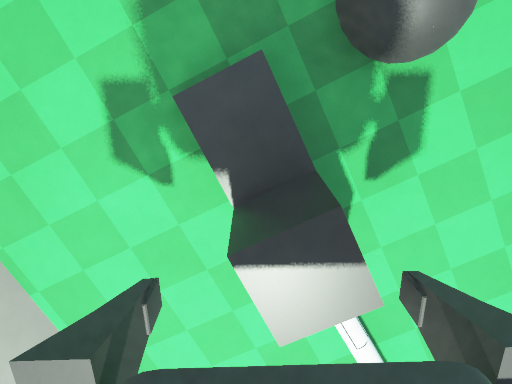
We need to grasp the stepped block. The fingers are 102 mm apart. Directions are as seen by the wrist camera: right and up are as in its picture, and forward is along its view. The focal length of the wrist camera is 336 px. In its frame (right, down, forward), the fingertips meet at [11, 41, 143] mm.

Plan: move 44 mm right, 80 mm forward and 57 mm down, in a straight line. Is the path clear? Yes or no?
Yes

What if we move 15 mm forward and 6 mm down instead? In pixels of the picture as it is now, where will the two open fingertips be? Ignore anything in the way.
[169, 295] and [386, 289]

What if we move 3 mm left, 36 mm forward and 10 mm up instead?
[174, 253] and [365, 248]

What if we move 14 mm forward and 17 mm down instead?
[169, 318] and [387, 312]

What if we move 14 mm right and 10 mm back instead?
[187, 298] and [445, 291]

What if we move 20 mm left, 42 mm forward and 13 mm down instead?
[146, 292] and [331, 287]

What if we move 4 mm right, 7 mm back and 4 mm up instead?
[166, 285] and [417, 278]

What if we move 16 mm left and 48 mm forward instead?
[156, 266] and [336, 261]

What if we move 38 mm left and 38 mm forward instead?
[110, 270] and [299, 265]
